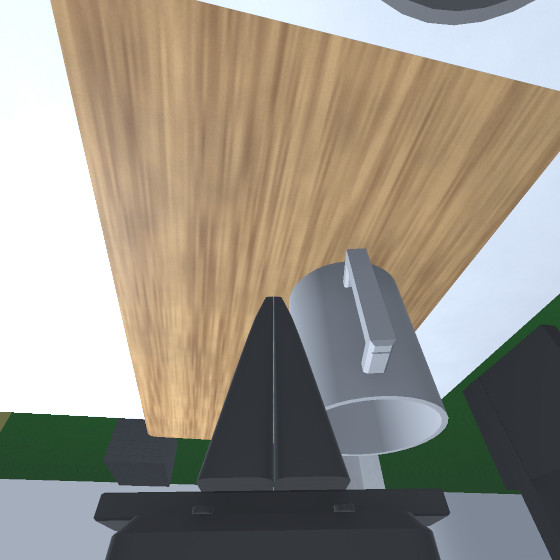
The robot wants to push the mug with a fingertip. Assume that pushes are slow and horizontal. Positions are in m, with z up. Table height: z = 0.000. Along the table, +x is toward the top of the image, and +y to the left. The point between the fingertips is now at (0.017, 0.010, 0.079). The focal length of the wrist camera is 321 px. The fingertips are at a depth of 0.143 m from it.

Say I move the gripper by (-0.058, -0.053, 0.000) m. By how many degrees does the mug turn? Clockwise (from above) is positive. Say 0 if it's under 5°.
15

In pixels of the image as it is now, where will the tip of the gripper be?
(368, 368)

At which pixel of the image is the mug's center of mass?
(352, 342)

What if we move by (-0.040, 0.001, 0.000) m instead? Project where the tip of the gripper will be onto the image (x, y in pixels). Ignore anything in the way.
(273, 352)

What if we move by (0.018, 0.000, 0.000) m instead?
(273, 271)

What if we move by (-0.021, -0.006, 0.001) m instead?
(287, 332)

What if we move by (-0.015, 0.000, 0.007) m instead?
(273, 333)

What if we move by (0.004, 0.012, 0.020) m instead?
(242, 332)

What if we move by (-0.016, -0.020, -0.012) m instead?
(313, 304)

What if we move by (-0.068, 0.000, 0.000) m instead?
(275, 378)
